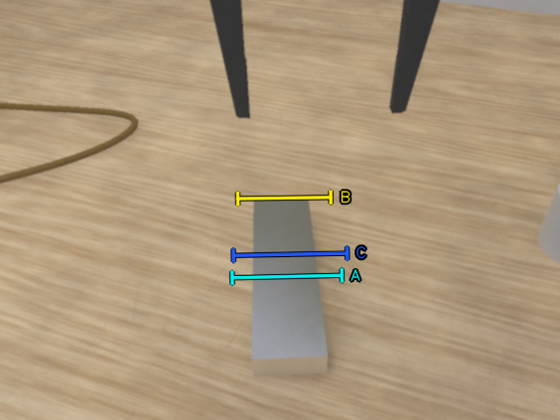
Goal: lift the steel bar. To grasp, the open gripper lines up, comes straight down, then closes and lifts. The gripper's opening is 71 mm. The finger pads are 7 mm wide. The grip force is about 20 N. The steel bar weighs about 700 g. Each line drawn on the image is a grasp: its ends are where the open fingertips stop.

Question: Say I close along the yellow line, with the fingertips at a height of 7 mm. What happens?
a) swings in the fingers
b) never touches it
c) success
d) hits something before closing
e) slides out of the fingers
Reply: b
